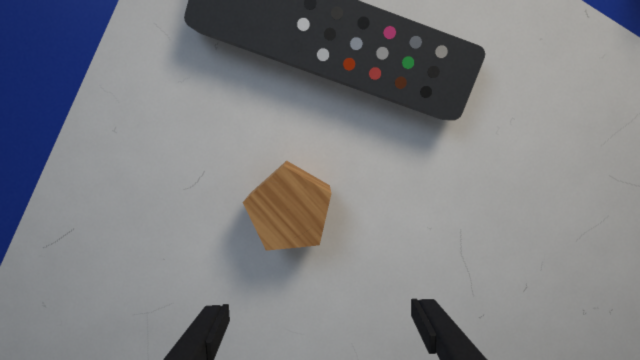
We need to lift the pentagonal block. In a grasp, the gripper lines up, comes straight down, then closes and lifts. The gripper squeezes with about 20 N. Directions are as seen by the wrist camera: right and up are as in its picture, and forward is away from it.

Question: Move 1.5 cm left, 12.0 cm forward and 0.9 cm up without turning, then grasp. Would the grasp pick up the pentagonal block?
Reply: Yes.

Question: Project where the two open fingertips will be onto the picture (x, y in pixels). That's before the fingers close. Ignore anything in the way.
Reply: (249, 235) and (345, 233)
